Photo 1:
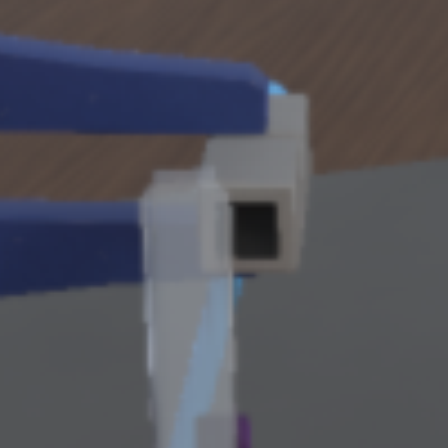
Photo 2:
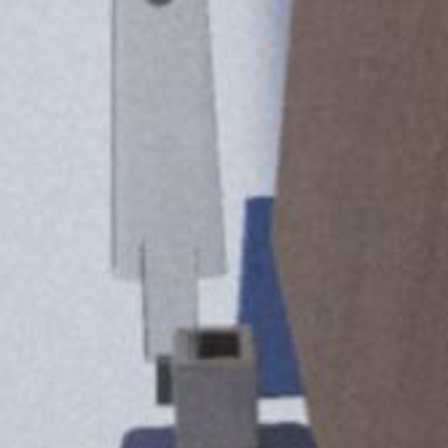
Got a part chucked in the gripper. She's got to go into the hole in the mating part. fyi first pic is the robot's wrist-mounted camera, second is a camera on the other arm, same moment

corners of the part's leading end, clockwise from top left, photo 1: [152, 169], [215, 166], [217, 223], [155, 225]
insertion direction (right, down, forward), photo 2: [0.03, 0.96, 0.27]
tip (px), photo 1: [185, 196]
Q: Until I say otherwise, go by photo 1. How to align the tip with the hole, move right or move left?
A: right
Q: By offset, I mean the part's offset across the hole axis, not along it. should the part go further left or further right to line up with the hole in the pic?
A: further right
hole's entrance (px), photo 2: [214, 344]
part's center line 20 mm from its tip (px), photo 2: [166, 179]
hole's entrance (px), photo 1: [246, 230]
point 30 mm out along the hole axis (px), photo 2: [206, 102]
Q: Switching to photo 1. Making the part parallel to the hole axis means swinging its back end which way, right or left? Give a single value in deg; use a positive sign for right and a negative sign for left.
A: -8
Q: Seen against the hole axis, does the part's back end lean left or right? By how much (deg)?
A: 8° right
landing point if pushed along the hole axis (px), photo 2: [173, 371]
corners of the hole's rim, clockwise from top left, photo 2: [187, 332], [239, 330], [241, 357], [187, 359]
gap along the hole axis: 2.4 mm
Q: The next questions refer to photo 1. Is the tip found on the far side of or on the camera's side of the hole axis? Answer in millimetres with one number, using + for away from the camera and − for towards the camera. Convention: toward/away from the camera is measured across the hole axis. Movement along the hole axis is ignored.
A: -3.2
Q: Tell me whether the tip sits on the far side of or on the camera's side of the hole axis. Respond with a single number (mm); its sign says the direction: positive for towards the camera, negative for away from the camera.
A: +3.2
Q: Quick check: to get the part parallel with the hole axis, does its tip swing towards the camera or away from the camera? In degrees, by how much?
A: 2° towards
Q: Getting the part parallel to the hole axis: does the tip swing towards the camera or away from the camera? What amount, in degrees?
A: 2° towards
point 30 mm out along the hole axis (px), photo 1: [214, 399]
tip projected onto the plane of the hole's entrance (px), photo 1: [188, 185]
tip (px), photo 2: [172, 352]
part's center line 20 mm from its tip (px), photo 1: [189, 300]
